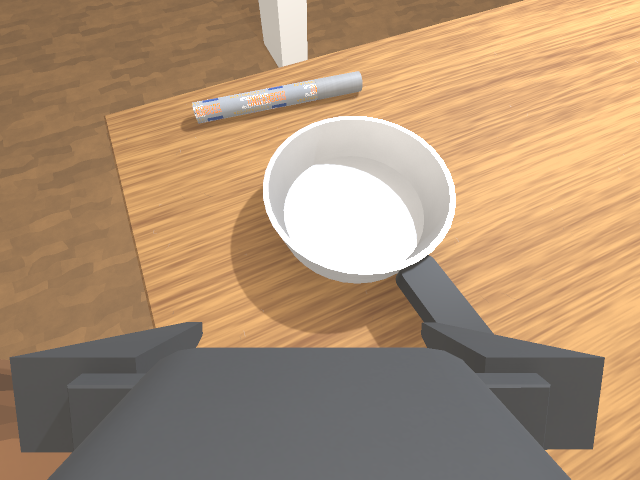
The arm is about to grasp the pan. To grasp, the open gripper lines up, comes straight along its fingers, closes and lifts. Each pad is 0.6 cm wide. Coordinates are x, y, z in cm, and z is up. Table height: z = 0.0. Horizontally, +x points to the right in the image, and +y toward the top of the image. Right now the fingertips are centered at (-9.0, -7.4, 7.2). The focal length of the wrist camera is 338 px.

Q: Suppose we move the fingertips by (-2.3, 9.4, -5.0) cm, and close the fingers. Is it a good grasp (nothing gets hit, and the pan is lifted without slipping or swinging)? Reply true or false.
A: false
